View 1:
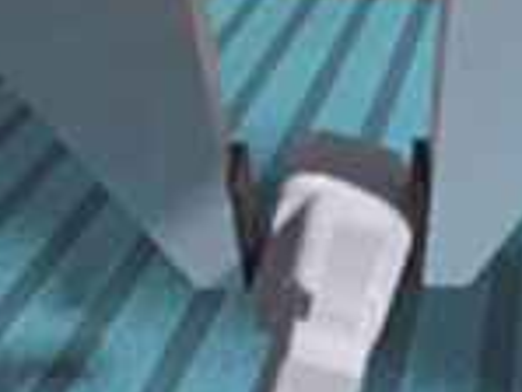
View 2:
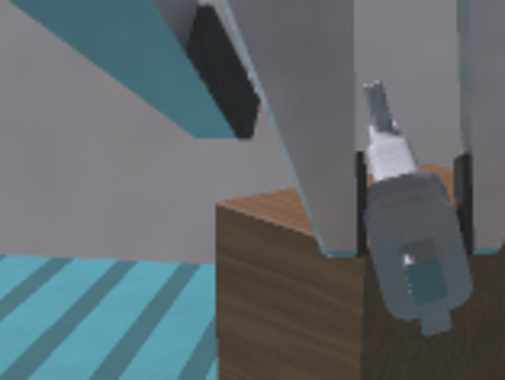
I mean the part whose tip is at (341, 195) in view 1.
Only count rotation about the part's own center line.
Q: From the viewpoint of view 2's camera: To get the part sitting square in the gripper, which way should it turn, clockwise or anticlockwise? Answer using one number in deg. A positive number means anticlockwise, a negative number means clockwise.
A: -17
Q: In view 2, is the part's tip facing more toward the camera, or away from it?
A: toward
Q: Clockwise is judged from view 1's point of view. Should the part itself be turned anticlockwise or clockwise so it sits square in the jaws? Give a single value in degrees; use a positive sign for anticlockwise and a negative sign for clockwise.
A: 17
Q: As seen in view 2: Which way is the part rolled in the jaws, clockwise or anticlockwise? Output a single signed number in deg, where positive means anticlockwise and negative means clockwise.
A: 17
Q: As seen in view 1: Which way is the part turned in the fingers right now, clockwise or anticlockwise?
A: clockwise
